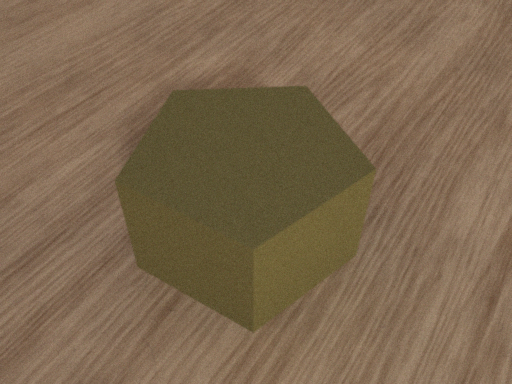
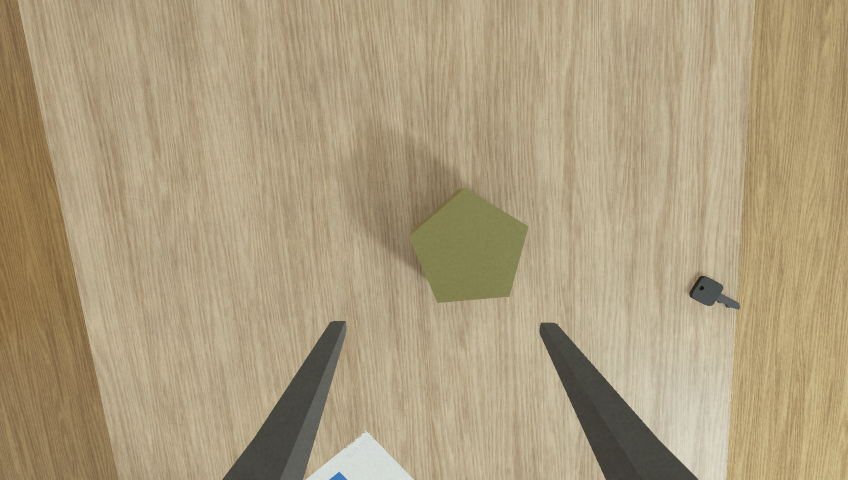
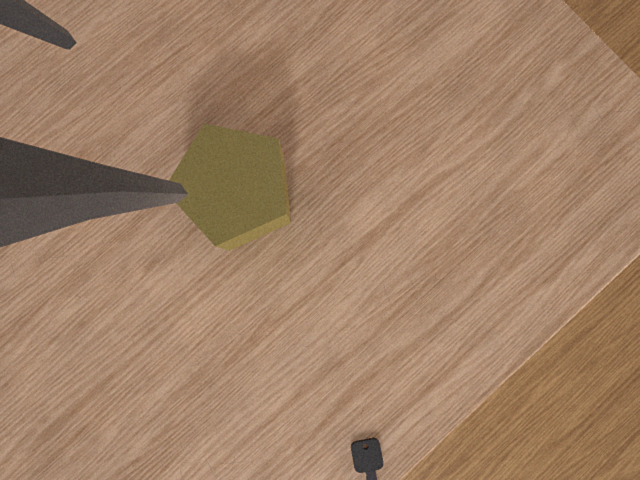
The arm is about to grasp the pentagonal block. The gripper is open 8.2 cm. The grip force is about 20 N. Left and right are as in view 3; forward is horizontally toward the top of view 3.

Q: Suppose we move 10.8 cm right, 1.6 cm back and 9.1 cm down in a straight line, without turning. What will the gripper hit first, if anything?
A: Nothing
